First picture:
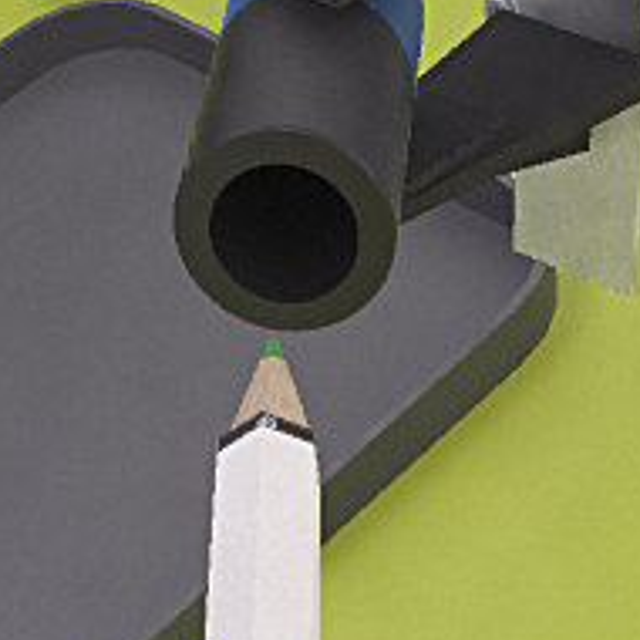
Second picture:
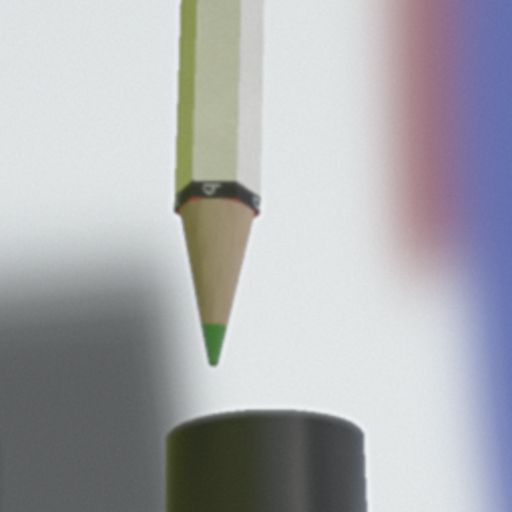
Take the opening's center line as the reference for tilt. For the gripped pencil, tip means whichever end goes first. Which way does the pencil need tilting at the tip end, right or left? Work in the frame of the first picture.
Right
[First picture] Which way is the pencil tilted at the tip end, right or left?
Left
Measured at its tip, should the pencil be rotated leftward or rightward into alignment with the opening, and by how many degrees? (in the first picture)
Rightward, 5.0°
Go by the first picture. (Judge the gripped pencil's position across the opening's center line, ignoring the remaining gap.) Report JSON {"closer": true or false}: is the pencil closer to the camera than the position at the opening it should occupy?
{"closer": false}
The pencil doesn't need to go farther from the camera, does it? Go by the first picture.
No, it doesn't.
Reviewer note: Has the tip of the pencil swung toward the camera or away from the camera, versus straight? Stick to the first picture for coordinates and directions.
The tip has swung 4.0° away from the camera.
